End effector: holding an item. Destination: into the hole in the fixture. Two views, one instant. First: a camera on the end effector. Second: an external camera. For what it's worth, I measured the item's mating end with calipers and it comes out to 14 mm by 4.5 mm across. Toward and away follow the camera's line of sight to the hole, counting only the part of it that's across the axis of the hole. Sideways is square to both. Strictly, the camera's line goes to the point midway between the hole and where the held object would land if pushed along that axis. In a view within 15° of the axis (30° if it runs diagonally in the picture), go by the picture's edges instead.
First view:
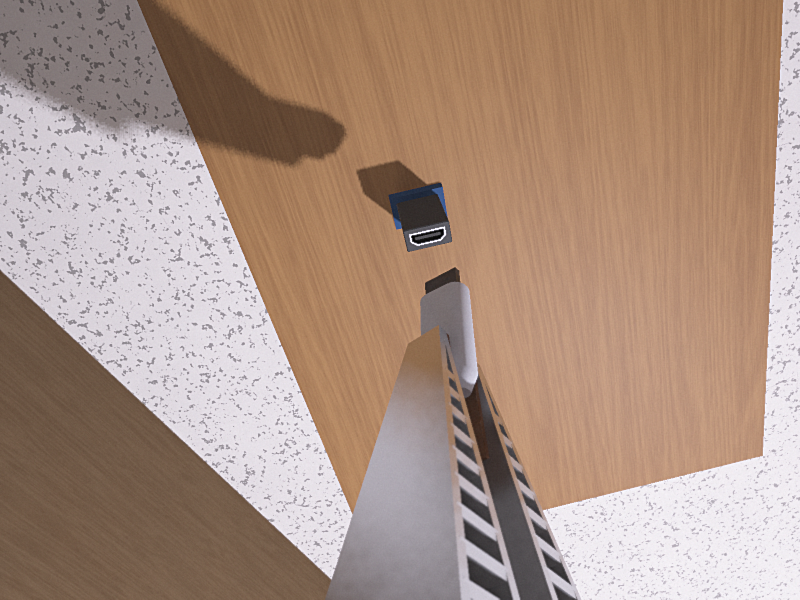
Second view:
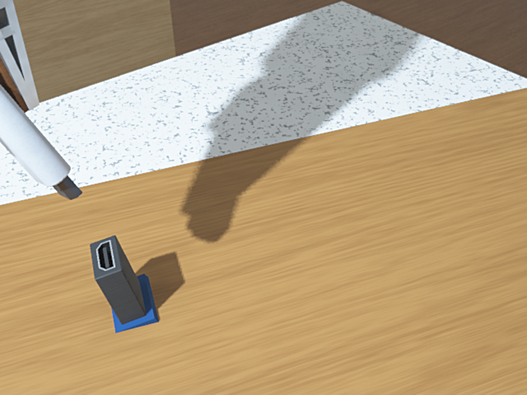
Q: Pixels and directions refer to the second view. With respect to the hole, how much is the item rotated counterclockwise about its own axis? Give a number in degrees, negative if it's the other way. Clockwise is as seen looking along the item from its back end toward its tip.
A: 28

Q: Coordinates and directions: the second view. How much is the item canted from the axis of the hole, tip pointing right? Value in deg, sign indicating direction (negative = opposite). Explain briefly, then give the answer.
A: Tip at (70, 193)
30 mm back along its center line: (11, 127)
If it were straight, that would be at (32, 124)
The difference has a component of 20.0 px left
At about 3.3 px/mm, that's 20.0 / 3.3 = 6.1 mm
Its back end leans asin(6.1 / 30) = 12° that way, so its tip points right
Answer: 12

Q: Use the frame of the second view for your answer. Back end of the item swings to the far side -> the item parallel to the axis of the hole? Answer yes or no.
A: No

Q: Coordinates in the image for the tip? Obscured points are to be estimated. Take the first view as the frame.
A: (443, 277)

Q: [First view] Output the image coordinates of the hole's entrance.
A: (428, 236)

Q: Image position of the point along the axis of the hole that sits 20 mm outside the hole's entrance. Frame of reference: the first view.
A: (435, 259)

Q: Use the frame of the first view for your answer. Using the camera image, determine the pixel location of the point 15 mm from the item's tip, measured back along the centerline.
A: (445, 308)

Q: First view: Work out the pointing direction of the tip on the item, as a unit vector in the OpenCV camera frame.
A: [0.01, -0.76, 0.65]

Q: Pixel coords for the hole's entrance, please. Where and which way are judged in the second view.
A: (105, 256)

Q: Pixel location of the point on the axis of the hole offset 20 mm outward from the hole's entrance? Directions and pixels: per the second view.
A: (85, 220)

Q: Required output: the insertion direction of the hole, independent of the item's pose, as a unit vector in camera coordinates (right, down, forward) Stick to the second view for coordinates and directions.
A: [0.18, 0.72, 0.67]

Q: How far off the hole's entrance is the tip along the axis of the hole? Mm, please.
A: 34.3 mm

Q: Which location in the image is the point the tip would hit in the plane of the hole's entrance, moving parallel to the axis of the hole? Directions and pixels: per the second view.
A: (105, 257)

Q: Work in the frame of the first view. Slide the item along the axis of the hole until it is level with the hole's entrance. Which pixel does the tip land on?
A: (429, 236)
